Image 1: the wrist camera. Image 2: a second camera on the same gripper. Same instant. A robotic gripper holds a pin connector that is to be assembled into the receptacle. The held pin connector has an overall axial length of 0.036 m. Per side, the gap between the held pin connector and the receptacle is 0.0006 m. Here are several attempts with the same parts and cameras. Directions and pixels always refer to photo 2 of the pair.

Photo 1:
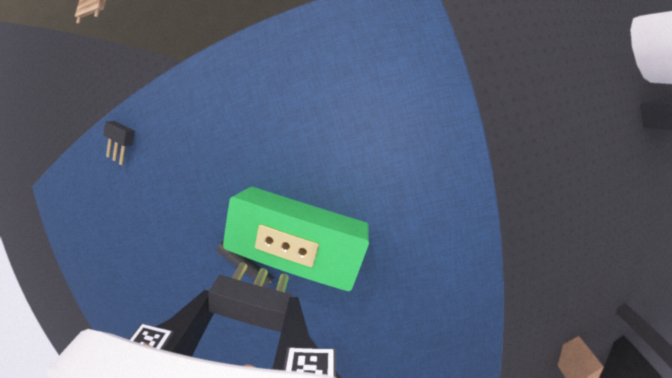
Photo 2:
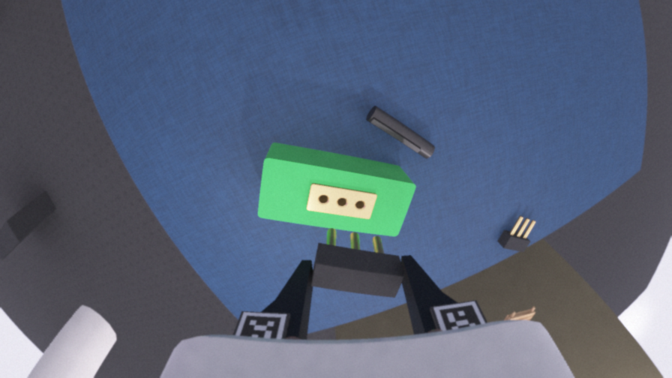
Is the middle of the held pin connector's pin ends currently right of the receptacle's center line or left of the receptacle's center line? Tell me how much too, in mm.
Right, 2.3 mm
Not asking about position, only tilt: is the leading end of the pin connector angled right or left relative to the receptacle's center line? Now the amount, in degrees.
Right, 5.6°
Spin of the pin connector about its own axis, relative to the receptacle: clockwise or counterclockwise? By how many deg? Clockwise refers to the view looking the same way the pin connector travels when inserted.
Counterclockwise, 1.4°
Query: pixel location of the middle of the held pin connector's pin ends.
[354, 235]
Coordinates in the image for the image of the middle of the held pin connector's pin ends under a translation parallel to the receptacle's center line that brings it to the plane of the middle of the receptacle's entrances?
[345, 203]
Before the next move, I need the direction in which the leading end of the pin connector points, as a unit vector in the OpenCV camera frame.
[0.02, -0.38, 0.92]

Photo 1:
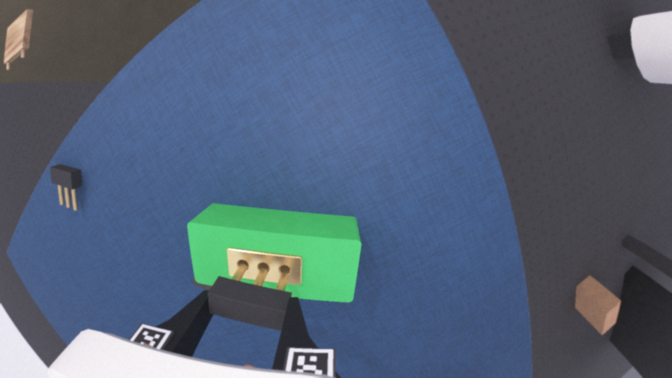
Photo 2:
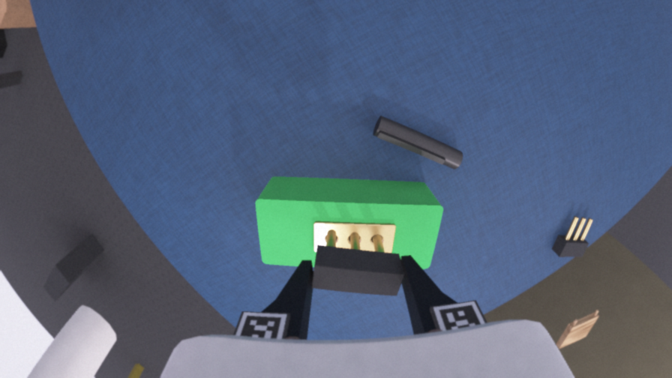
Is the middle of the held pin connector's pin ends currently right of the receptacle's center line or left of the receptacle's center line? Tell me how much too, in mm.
Right, 0.3 mm
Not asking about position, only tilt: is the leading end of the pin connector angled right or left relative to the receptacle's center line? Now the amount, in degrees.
0.0°
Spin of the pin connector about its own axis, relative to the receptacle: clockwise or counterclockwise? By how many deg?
Clockwise, 5.9°
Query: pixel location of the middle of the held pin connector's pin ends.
[354, 235]
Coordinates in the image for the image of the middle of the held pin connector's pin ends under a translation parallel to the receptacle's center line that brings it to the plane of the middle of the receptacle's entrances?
[354, 235]
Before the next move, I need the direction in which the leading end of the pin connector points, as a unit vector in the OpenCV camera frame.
[0.02, -0.38, 0.92]

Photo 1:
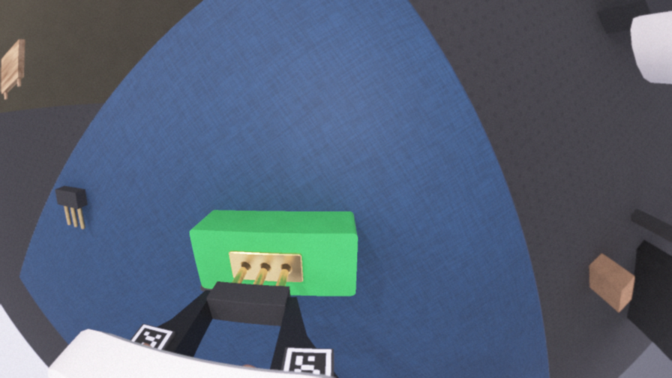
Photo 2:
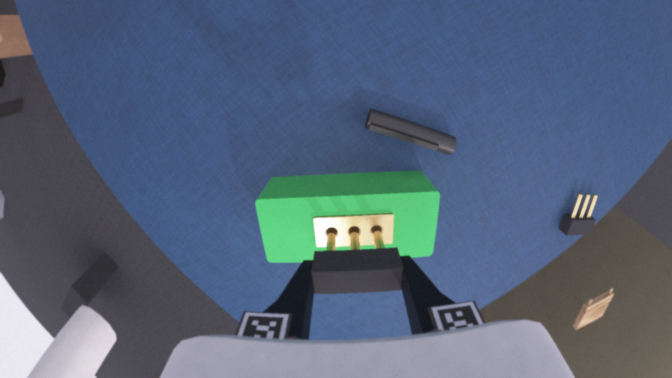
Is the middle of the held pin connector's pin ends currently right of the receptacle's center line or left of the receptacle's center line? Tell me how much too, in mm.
0.0 mm
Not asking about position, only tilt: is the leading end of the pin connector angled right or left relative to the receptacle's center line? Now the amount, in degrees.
0.0°
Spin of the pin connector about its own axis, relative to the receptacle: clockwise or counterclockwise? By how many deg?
0.0°
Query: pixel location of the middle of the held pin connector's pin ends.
[354, 235]
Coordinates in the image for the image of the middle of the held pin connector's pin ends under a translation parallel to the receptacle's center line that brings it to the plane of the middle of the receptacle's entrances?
[354, 231]
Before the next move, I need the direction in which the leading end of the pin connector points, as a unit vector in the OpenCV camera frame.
[0.02, -0.38, 0.92]
